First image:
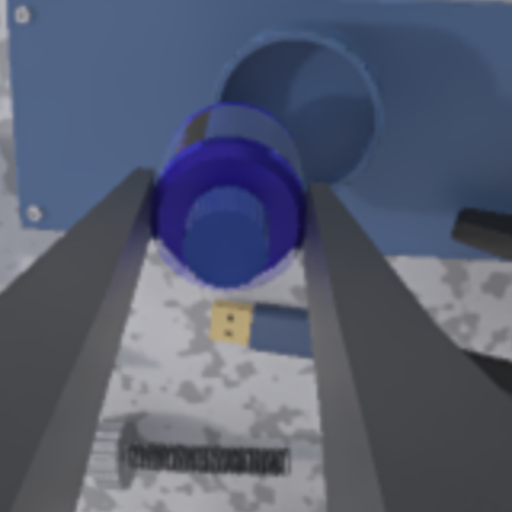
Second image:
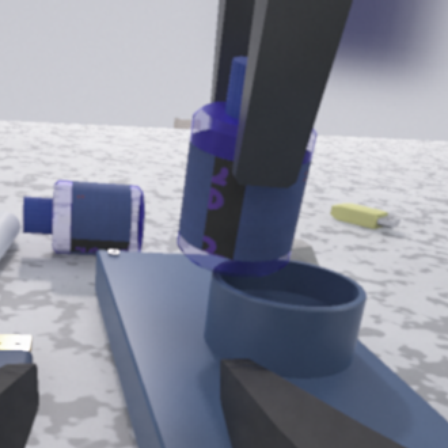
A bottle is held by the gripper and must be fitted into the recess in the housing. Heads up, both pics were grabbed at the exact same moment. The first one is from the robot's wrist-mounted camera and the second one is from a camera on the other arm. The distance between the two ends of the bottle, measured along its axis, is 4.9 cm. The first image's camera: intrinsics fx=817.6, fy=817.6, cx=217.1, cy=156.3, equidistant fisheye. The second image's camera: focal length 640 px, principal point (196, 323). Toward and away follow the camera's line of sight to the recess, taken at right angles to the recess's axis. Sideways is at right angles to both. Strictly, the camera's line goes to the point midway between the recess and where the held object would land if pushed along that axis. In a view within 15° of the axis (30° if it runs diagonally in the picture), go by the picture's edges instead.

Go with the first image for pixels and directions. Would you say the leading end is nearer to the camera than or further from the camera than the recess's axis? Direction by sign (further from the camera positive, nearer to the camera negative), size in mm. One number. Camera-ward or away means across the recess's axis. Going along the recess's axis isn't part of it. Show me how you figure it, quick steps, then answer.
The first image: leading end at (232, 164), recess at (295, 117)
The second image: leading end at (232, 254), recess at (288, 280)
Let g be the gap along the axis, d the offset away from the first image's camera, and s the offset to the right in the first image
s ≈ -8.1 mm
In the first image it looks 15.6 mm out along the axis: 0.26 g + 0.96 d + 0.08 s = 15.6
In the second image it looks 4.5 mm out along the axis: 0.95 g - 0.3 s = 4.5
Solving: g = 2.2 mm, d = 16.3 mm
Answer: 16.3
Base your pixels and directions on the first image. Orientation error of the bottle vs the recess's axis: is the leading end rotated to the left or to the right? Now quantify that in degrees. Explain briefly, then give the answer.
Leading end at (232, 164)
30 mm back along its center line: (229, 210)
If it were straight, that would be at (207, 208)
The difference has a component of 20.7 px to the right
At about 5.03 px/mm, that's 20.7 / 5.03 = 4.1 mm
Its rear end leans asin(4.1 / 30) = 8° that way, so its leading end points to the left
Answer: Left, 8°
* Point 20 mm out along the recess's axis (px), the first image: (286, 140)
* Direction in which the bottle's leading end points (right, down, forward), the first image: [0.04, -0.30, 0.95]
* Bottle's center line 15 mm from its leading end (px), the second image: (241, 202)
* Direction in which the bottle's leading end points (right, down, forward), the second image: [-0.13, 0.85, 0.51]
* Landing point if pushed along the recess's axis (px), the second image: (231, 262)
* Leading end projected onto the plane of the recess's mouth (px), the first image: (234, 161)
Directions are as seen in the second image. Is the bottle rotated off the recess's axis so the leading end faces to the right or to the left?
Left
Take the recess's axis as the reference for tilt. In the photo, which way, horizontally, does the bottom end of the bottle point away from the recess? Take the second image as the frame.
Left
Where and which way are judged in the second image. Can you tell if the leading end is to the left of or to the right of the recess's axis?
Left
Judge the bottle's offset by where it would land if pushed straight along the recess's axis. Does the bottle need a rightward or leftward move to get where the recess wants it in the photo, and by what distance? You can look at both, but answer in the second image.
Rightward, 15.8 mm
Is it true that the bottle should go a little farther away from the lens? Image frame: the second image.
No
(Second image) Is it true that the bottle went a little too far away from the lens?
Yes
